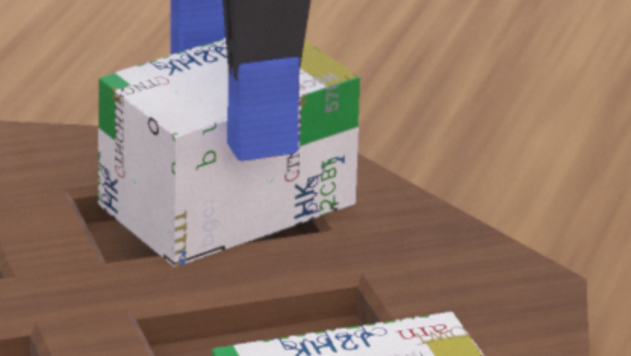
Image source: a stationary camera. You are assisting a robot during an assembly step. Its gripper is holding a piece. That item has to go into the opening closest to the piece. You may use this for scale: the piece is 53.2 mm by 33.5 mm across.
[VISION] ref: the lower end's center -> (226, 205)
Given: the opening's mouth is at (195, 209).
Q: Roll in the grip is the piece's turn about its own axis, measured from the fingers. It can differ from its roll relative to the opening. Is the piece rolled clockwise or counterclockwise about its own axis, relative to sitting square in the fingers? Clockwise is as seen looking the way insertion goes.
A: counterclockwise
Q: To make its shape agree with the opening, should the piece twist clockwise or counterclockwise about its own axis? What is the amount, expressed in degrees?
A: clockwise, 18°
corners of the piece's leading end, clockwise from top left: (98, 205), (275, 146), (355, 204), (174, 268)
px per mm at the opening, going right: 4.1
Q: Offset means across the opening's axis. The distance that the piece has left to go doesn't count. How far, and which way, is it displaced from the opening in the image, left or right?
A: 7.6 mm right
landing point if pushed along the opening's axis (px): (226, 208)
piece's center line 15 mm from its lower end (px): (227, 152)
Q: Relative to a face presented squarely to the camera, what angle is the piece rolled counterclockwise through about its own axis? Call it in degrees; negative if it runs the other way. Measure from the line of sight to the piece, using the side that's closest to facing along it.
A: 35
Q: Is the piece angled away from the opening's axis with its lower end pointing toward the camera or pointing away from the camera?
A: away
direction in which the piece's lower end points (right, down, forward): [0.01, 0.90, 0.45]
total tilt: 2°
